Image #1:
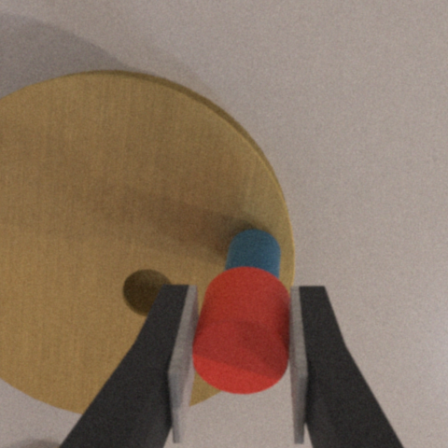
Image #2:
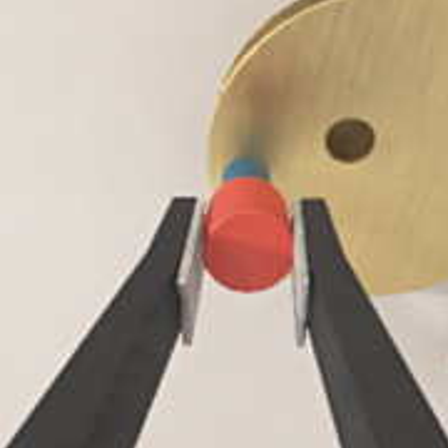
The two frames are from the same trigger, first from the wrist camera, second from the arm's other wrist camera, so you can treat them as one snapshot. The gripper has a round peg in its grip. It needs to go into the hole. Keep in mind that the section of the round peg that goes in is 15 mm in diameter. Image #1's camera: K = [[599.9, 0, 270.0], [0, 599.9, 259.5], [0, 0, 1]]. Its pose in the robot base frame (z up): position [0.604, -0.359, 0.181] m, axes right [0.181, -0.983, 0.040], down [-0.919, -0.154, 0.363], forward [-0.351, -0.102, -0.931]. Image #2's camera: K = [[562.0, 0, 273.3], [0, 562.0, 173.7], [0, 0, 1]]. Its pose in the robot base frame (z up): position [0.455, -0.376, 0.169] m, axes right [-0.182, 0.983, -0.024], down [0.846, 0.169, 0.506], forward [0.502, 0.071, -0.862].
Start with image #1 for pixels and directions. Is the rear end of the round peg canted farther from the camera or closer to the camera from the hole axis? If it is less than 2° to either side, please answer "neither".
Farther

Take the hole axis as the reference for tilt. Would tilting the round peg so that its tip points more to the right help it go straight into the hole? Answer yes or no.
no

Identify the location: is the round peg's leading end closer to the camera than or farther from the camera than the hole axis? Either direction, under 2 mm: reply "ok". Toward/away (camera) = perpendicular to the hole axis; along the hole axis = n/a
Closer

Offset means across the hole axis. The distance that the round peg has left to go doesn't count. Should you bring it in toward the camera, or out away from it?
Out away from it
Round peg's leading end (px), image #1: (254, 252)
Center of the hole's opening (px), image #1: (148, 293)
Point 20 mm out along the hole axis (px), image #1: (136, 324)
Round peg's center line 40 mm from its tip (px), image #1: (242, 339)
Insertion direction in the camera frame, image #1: [-0.04, -0.36, 0.93]
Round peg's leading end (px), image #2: (245, 179)
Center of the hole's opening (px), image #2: (350, 141)
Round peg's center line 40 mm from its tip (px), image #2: (248, 240)
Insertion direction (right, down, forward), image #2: [0.02, -0.51, 0.86]
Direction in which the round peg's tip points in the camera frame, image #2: [-0.06, -0.36, 0.93]
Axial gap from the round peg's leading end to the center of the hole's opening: 1 mm
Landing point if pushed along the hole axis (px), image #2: (245, 177)
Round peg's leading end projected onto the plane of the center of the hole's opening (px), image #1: (254, 250)

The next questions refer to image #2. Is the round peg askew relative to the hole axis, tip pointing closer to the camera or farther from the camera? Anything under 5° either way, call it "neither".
Farther

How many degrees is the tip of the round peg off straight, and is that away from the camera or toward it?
9°, away from the camera

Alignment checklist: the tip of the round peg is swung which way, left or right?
left
